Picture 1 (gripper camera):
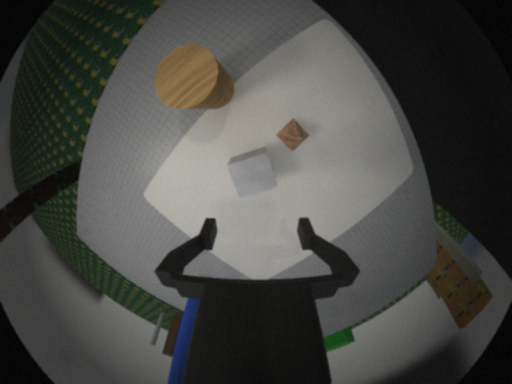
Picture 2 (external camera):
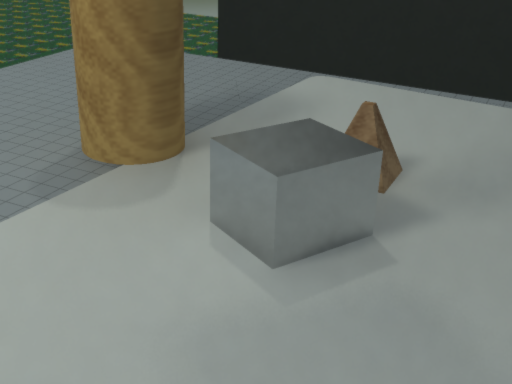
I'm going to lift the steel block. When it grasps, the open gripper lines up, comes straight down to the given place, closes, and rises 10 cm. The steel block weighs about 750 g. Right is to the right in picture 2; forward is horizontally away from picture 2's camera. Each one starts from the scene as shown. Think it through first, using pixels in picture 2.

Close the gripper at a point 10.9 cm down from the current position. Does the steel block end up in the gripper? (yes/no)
Open fingertips: (230, 237) and (400, 218)
Their height above the table: 0.8 cm
Way in: clear.
The fingers overlap it by 3.0 cm from their tips.
Width at the pads: 5.6 cm
Once gripped, the pads press on it about 10° from head-on.
Weight: about 750 g
Center of mass: (292, 187), 1.8 cm horizontally from the middle of where it's gripped
The pads can hold that.
Answer: yes

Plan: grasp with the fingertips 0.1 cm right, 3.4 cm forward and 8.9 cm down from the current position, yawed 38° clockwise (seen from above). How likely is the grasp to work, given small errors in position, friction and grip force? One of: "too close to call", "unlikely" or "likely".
Open fingertips: (239, 138) and (401, 166)
Their height above the table: 2.8 cm
Way in: clear.
The fingers overlap it by 1.0 cm from their tips.
They meet a corner or a slope.
That's too steep for friction to hold.
Answer: unlikely

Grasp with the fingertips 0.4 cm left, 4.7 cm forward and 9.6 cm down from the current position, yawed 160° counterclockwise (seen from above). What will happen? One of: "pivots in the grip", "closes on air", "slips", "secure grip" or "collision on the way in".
Open fingertips: (222, 151) and (382, 159)
Their height above the table: 2.1 cm
Way in: clear.
The fingers overlap it by 1.7 cm from their tips.
They meet a corner or a slope.
That's too steep for friction to hold.
Answer: slips

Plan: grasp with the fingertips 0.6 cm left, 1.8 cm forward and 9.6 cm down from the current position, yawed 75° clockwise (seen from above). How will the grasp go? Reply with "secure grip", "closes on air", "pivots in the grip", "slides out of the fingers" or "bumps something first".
Open fingertips: (257, 151) and (360, 214)
Their height above the table: 2.2 cm
Way in: clear.
The fingers overlap it by 1.7 cm from their tips.
Width at the pads: 4.7 cm
Once gripped, the pads press on it head-on.
Weight: about 750 g
Center of mass: (292, 187), 0.6 cm horizontally from the middle of where it's gripped
The pads can hold that.
Answer: secure grip

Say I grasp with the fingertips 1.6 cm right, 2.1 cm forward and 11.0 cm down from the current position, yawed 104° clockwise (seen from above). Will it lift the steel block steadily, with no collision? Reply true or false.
Open fingertips: (336, 173) and (368, 249)
Their height above the table: 0.8 cm
Way in: a finger hits the wooden pyramid at (350, 154).
Answer: false

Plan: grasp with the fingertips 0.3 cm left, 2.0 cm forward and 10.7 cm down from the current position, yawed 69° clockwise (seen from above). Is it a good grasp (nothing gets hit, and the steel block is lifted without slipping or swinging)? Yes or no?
Open fingertips: (254, 172) and (371, 234)
Their height above the table: 1.1 cm
Way in: clear.
The fingers overlap it by 2.8 cm from their tips.
Width at the pads: 4.7 cm
Once gripped, the pads press on it head-on.
Weight: about 750 g
Center of mass: (292, 187), 0.9 cm horizontally from the middle of where it's gripped
The pads can hold that.
Answer: Yes

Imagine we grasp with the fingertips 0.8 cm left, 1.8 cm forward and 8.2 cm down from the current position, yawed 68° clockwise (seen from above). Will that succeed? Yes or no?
Open fingertips: (245, 123) and (367, 178)
Their height above the table: 3.6 cm
Way in: clear.
The fingers overlap it by 0.3 cm from their tips.
Width at the pads: 4.7 cm
Once gripped, the pads press on it head-on.
Weight: about 750 g
Center of mass: (292, 187), 0.4 cm horizontally from the middle of where it's gripped
The pads can hold that.
Answer: Yes

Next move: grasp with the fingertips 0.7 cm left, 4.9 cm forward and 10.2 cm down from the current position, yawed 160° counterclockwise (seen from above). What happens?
Open fingertips: (217, 161) and (374, 169)
Their height above the table: 1.6 cm
Way in: clear.
The fingers overlap it by 2.3 cm from their tips.
They meet a corner or a slope.
That's too steep for friction to hold.
Answer: It slips out as the fingers close.
